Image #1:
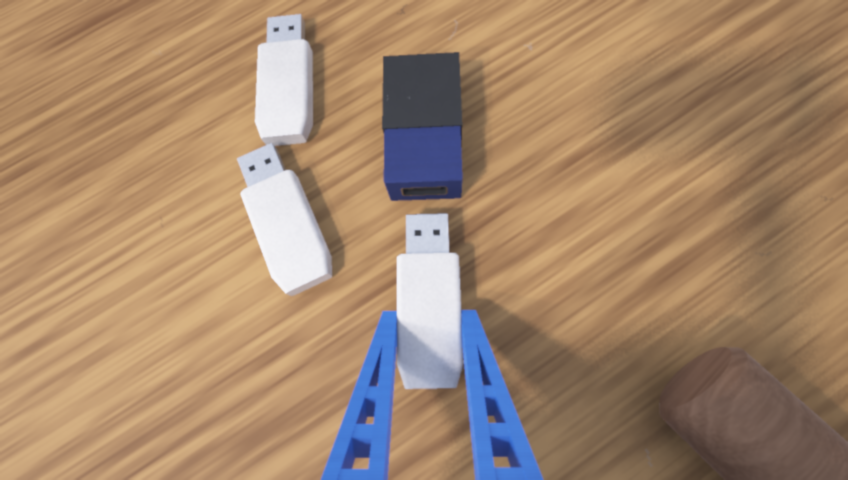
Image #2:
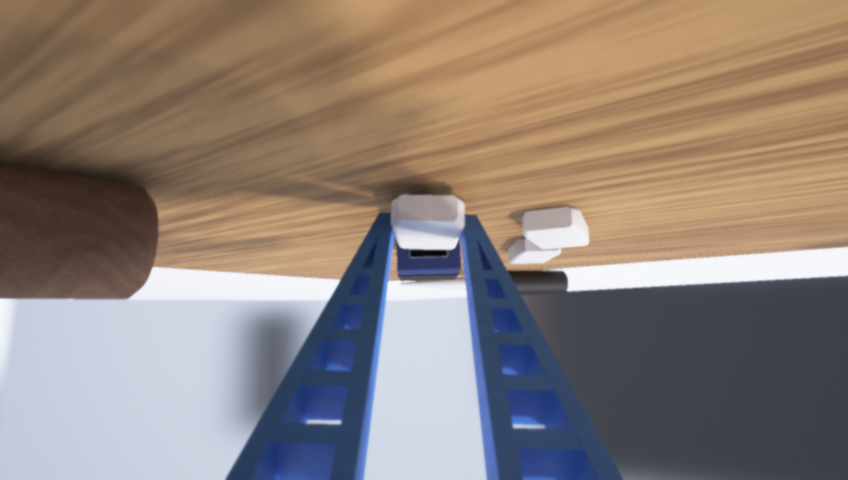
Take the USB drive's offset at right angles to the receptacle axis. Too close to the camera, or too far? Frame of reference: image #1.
Too far.
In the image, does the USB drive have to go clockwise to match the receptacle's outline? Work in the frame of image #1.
No.
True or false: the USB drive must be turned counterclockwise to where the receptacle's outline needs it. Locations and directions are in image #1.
True
